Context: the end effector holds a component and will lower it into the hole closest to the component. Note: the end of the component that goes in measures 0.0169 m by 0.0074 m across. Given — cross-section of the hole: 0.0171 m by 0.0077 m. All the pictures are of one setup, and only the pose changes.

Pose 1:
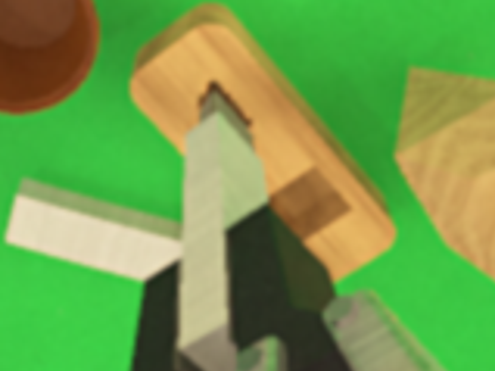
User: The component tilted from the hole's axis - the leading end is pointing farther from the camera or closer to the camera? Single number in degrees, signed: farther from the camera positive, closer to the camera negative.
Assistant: 0
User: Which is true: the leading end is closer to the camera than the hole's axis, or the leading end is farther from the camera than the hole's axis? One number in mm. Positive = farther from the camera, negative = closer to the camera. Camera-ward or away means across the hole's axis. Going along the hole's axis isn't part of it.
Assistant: 0.0
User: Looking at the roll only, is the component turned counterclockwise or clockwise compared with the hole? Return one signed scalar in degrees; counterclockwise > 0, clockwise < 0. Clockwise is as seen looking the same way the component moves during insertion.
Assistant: 0
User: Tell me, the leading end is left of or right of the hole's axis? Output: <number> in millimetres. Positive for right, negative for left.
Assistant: 0.0
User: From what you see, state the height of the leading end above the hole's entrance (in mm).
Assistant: 4.5 mm

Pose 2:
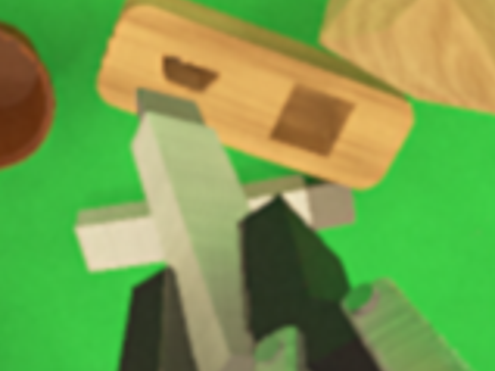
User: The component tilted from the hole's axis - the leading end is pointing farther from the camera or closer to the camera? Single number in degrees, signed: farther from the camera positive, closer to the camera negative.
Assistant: -5
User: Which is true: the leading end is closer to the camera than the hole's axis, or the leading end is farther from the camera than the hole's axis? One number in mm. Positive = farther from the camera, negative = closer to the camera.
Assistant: -1.7
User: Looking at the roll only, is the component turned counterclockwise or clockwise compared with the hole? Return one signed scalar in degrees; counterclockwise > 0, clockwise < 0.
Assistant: -1
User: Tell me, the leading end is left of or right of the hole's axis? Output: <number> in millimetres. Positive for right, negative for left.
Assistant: -6.2
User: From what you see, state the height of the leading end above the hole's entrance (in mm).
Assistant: 21.9 mm

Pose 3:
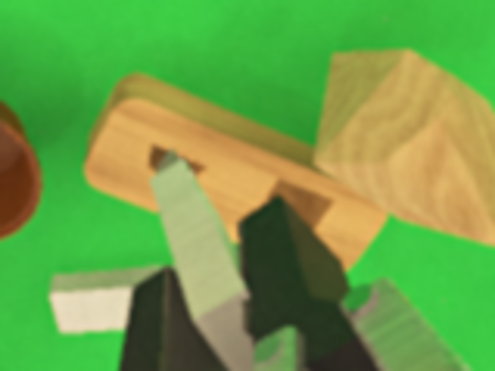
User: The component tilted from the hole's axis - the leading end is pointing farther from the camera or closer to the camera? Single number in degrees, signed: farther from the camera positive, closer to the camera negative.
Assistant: +15
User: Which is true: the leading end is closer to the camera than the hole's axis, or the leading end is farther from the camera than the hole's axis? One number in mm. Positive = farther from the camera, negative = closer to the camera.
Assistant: -4.9
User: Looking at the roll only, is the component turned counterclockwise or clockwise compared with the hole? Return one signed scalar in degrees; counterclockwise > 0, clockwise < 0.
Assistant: -34
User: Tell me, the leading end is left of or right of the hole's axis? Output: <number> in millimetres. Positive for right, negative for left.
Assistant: +0.9
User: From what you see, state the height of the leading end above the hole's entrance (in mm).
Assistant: 13.9 mm

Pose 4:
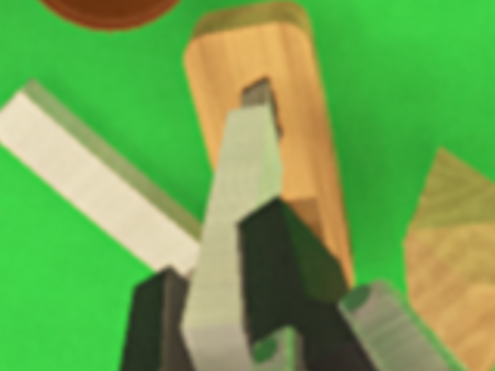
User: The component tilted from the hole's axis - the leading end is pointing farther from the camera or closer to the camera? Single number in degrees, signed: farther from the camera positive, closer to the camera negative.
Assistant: 0
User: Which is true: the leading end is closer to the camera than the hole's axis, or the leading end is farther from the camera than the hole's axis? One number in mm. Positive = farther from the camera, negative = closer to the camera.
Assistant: 0.0
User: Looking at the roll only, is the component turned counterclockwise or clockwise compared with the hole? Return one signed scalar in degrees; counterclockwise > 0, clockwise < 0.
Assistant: 0
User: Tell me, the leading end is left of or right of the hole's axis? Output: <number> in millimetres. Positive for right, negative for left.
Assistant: 0.0
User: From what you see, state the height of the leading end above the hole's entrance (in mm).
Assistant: 0.6 mm

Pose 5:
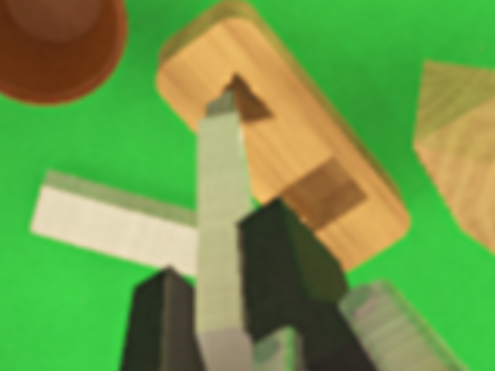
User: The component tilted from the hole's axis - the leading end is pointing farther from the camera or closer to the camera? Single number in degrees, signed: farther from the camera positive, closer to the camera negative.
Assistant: 0
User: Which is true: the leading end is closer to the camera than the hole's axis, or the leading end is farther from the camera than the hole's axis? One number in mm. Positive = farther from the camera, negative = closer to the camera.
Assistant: -1.8
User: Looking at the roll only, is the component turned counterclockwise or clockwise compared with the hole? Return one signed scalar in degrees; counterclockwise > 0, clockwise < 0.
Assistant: -28
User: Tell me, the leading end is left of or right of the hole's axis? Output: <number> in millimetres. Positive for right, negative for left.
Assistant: -6.3
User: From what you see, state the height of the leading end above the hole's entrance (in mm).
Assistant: 12.0 mm

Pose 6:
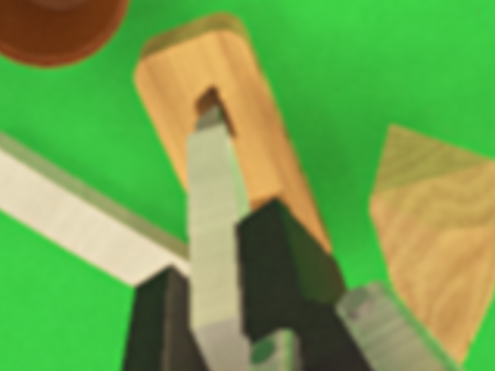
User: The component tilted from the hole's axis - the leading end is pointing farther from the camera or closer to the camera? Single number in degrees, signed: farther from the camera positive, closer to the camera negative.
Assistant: +1
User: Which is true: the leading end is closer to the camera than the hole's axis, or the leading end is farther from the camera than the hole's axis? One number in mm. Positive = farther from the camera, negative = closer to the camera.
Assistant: 0.0
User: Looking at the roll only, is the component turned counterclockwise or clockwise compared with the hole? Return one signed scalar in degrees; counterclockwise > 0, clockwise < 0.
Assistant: -4
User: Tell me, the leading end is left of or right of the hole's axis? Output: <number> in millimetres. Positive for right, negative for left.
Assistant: -0.1
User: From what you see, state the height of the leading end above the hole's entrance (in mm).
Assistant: 12.0 mm

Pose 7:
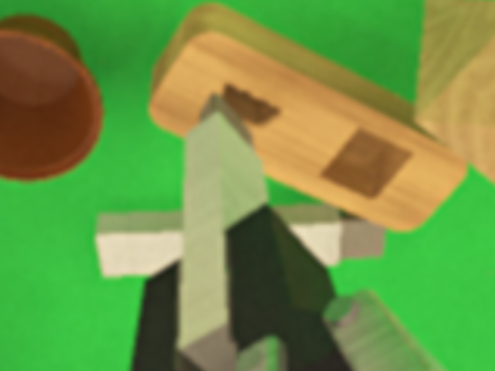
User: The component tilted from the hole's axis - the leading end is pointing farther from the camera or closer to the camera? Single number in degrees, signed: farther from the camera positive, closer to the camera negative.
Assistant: +7
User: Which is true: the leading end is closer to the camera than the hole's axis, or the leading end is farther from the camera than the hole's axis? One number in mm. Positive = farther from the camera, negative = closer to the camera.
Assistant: +2.1
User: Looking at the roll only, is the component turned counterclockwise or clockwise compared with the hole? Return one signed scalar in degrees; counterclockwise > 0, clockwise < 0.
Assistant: -22
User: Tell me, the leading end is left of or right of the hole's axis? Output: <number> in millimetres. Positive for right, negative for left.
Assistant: -6.4
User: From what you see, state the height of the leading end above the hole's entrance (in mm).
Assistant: 1.2 mm
